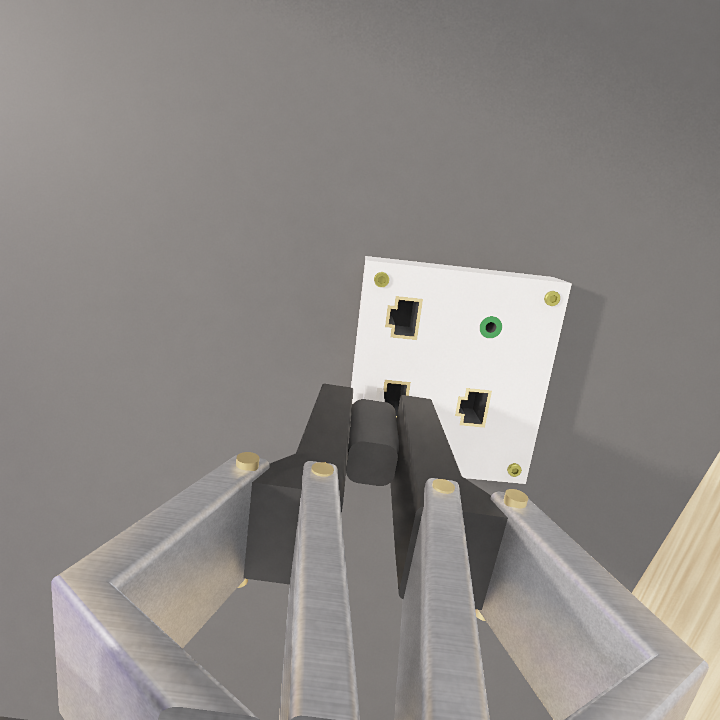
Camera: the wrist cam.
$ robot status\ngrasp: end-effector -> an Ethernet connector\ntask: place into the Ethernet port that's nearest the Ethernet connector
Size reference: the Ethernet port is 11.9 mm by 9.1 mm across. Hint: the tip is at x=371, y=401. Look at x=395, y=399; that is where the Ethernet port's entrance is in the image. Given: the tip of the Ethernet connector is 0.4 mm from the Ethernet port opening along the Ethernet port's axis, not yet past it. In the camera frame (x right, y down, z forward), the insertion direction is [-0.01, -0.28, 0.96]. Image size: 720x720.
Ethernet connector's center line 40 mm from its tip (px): x=371, y=459
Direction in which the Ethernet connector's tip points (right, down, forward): [0.02, -0.32, 0.95]
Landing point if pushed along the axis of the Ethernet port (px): x=371, y=401
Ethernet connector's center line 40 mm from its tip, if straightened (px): x=375, y=454
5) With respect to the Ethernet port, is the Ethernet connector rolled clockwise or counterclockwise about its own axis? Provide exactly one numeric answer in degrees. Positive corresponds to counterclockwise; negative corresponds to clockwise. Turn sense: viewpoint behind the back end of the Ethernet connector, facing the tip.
-2
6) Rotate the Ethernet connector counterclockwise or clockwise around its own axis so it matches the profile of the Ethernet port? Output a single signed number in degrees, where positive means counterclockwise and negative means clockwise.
2
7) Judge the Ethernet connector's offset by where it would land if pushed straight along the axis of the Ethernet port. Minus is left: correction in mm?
8.2 mm
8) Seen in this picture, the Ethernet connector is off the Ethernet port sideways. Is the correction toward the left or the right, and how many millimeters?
Toward the right, 8.2 mm
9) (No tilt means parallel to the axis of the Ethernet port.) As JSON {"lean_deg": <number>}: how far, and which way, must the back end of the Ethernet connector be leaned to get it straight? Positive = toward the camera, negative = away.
{"lean_deg": 2}
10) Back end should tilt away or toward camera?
toward
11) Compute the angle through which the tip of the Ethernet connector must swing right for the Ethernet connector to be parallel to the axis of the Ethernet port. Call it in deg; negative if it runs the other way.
-2
